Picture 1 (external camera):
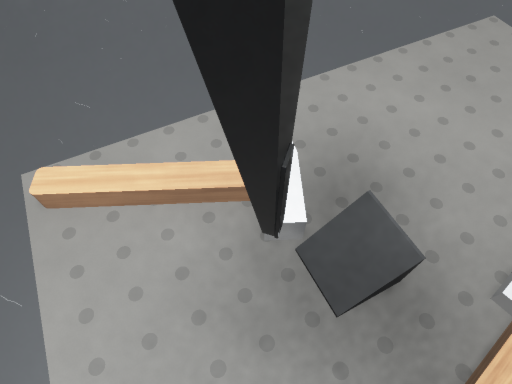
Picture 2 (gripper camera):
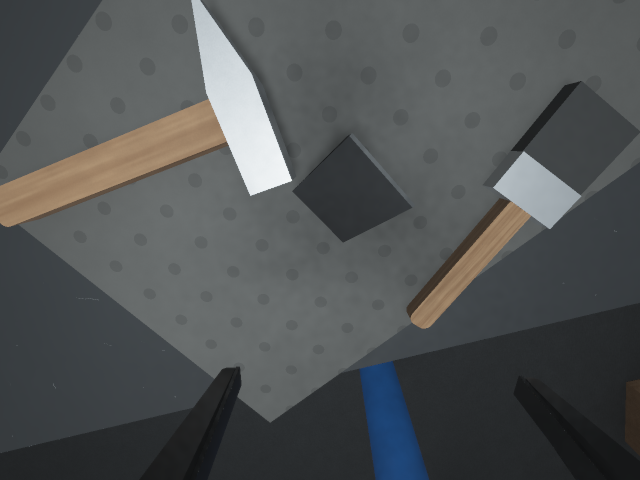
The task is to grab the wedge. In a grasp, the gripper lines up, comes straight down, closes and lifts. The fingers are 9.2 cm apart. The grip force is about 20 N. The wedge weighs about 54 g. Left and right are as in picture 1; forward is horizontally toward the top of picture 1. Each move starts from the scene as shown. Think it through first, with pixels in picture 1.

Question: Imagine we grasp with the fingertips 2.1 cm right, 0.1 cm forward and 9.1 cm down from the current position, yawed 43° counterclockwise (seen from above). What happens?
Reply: Open fingertips: (318, 363) and (457, 288)
Their height above the table: 2.7 cm
Way in: clear.
Between the pads: nothing. They close 1.6 cm to the side of it.
Answer: The fingers miss it, and close on air.

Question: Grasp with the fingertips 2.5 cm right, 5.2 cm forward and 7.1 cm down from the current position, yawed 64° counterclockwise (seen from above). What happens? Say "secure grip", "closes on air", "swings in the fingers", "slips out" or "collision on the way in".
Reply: Open fingertips: (343, 280) and (430, 176)
Their height above the table: 4.7 cm
Way in: clear.
Between the pads: nothing. They close 0.5 cm short of it.
Answer: closes on air
